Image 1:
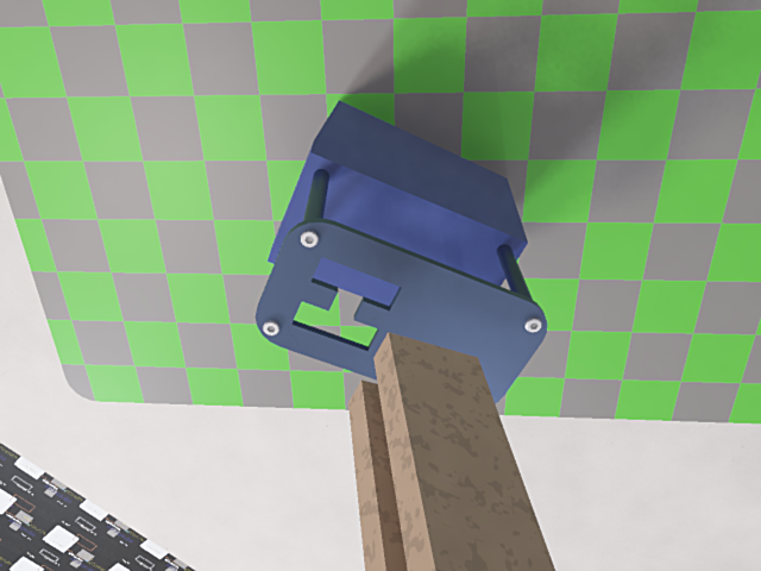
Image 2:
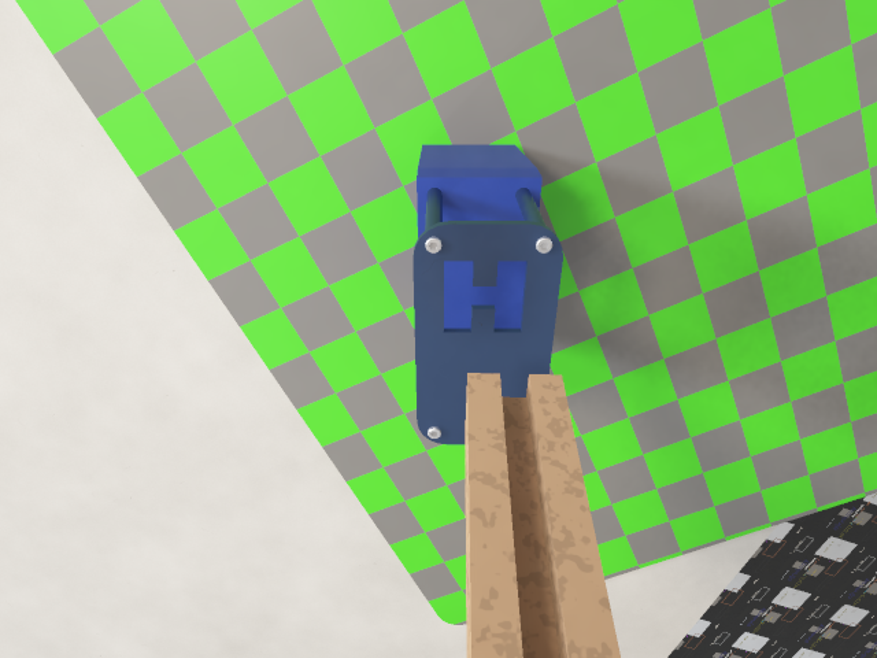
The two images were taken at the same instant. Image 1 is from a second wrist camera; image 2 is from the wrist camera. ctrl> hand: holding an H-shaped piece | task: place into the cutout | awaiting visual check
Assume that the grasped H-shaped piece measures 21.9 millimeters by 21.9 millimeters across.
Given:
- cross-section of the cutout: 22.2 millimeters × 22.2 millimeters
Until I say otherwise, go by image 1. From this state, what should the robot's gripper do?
Tilt the H-shaped piece's rear end 6 degrees left and 5 degrees closer to the camera, pivoting on its leading end. Move the H-shaped piece 15.6 mm left and 1.4 mm closer to the camera. Then slide it straight in.
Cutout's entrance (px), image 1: (345,306)
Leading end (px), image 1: (411,376)
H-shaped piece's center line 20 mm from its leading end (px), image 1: (426,446)
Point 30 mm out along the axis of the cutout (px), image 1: (341,379)
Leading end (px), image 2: (510,403)
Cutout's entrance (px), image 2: (484,298)
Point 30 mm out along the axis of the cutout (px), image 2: (493,358)
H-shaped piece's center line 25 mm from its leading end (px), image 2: (518,488)
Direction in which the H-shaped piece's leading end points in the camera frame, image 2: [0.03, -0.61, 0.79]
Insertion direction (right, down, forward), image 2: [0.00, -0.51, 0.86]
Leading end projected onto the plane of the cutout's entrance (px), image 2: (500,343)
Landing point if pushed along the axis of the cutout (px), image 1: (405,310)
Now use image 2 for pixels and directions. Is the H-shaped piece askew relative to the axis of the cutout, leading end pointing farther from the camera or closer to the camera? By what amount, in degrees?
7 degrees closer
